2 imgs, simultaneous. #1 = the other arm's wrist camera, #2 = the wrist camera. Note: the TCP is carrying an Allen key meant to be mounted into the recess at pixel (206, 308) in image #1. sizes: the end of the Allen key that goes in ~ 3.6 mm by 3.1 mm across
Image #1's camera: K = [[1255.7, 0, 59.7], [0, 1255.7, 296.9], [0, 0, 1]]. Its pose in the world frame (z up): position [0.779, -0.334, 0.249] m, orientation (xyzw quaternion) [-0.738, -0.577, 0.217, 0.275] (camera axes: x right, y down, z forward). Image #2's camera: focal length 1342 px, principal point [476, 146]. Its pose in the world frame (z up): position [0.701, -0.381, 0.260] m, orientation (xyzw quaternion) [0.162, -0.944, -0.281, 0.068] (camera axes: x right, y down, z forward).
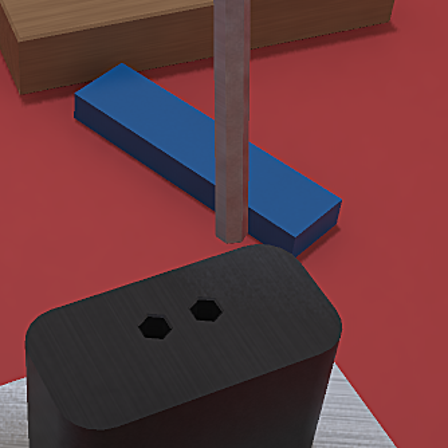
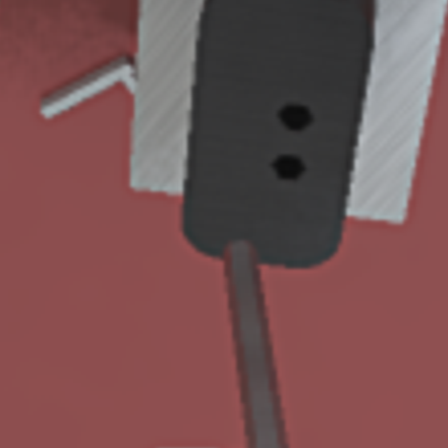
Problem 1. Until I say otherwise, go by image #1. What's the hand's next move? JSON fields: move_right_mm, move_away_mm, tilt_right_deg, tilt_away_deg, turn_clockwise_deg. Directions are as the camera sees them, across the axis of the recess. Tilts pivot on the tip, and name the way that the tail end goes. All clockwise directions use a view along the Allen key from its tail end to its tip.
{"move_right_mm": -1.8, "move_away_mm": 3.4, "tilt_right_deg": 6, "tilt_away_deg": -9, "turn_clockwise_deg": 11}
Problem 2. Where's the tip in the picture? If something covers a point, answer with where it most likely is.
[231, 236]
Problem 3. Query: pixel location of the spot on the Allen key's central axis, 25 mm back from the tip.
[232, 29]
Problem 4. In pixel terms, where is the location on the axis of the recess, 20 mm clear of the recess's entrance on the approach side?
[221, 190]
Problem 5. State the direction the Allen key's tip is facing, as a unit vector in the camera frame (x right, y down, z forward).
[0.08, 0.78, 0.62]
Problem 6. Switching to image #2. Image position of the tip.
[239, 251]
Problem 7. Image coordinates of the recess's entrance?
[288, 168]
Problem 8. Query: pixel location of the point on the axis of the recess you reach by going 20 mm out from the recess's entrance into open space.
[272, 279]
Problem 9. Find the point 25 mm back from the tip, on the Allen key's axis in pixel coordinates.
[264, 426]
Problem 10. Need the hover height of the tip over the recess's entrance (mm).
16.7 mm
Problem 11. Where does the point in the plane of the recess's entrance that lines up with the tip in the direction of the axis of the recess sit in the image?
[255, 161]
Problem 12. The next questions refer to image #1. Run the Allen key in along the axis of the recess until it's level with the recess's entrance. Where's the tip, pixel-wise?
[217, 332]
